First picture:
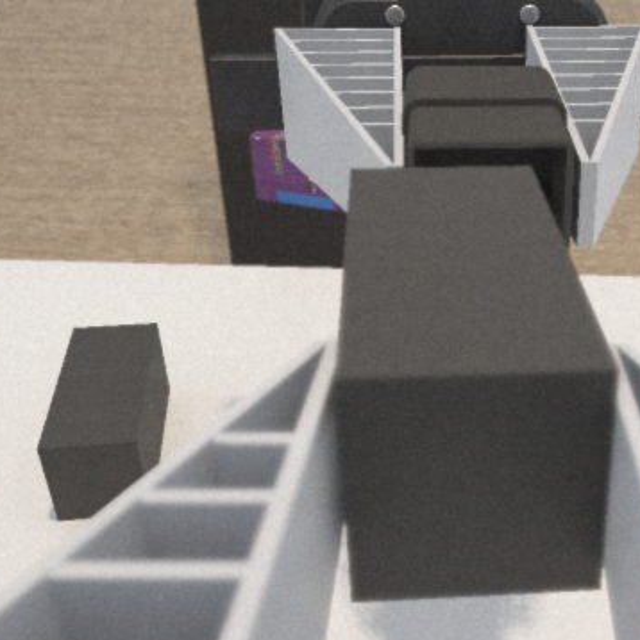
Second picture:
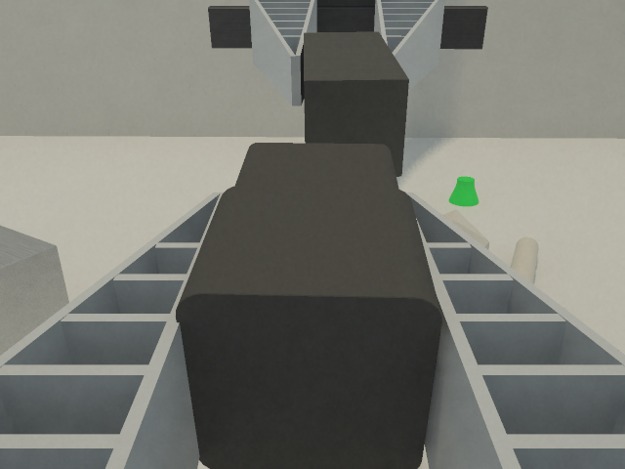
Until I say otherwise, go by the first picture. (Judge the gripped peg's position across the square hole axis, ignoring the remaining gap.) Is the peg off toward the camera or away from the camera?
toward the camera

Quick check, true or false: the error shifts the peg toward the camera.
True

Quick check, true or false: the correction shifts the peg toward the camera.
False

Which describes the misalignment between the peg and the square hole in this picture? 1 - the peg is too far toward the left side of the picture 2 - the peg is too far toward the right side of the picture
1

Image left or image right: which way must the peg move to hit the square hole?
Image right

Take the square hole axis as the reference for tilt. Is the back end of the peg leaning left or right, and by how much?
Right, 3°
